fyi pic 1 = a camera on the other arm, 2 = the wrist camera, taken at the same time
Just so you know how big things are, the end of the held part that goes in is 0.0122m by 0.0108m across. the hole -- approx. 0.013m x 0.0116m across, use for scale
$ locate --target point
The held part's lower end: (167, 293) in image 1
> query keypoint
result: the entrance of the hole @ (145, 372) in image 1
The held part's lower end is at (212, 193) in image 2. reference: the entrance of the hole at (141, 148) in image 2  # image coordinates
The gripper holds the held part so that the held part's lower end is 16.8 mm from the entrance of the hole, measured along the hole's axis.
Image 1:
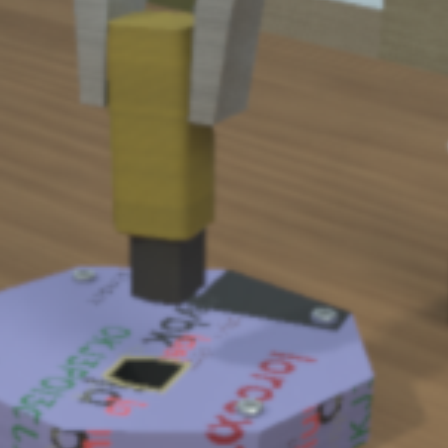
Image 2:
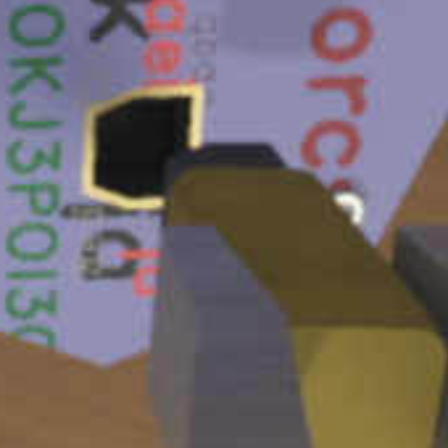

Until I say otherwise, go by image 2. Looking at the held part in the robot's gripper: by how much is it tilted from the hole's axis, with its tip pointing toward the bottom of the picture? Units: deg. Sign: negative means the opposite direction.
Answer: 0
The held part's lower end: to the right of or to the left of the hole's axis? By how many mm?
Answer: 4.0 mm right
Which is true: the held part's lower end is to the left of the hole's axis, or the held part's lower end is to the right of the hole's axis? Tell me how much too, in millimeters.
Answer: 4.0 mm right
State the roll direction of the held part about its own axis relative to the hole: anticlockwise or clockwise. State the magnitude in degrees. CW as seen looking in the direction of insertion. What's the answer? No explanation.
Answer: 3° clockwise
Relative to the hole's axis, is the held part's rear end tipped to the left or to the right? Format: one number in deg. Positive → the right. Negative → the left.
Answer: -3
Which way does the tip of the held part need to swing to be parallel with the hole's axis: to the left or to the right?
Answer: left
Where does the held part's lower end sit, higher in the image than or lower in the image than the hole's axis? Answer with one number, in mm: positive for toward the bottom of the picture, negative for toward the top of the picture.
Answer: -0.5
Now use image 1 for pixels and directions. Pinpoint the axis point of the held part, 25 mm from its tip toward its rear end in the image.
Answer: (163, 163)
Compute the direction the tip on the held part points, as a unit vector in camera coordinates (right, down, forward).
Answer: [-0.02, 0.92, 0.39]
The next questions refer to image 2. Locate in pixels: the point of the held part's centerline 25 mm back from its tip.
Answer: (268, 284)
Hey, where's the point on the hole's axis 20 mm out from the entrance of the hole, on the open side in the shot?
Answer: (183, 208)
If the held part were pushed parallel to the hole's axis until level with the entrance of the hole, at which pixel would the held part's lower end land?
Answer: (175, 145)
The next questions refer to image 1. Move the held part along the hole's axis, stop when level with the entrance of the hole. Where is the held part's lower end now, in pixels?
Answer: (165, 375)
